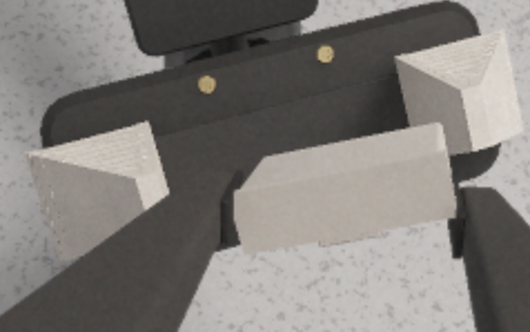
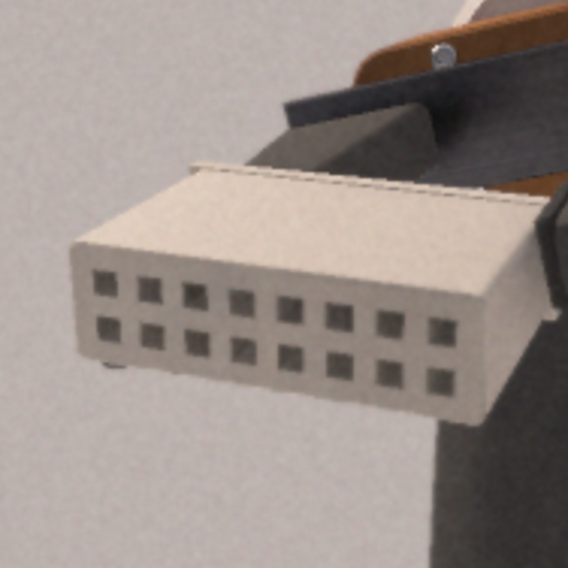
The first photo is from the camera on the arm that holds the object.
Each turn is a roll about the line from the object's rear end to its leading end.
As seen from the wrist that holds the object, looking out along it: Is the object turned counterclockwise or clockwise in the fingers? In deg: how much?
Counterclockwise, 16°
